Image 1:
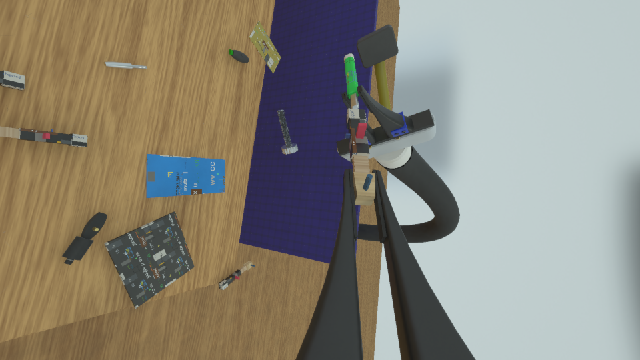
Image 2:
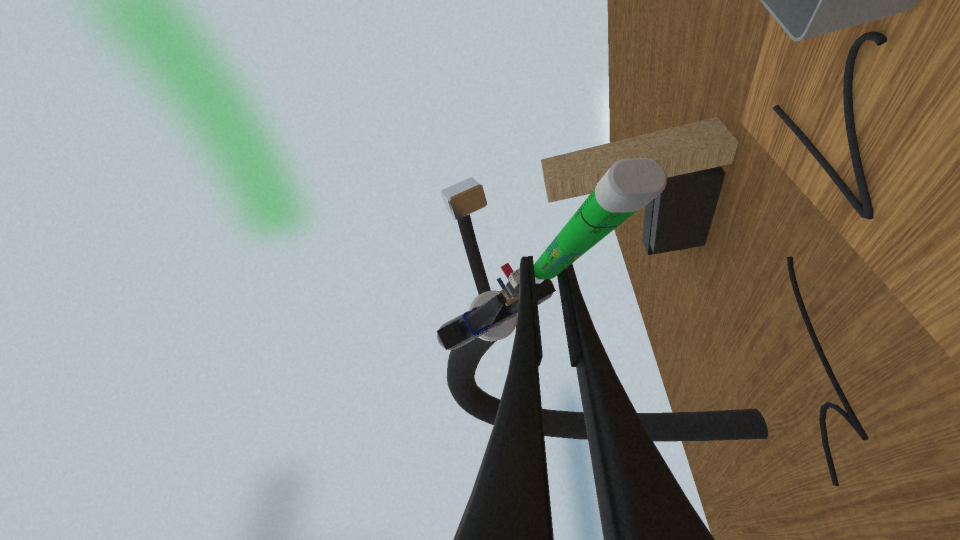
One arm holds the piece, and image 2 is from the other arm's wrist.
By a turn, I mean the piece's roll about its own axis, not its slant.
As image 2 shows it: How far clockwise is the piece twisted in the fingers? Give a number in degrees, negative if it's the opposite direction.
-3
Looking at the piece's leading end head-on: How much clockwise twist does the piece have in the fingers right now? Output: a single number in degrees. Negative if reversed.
-3
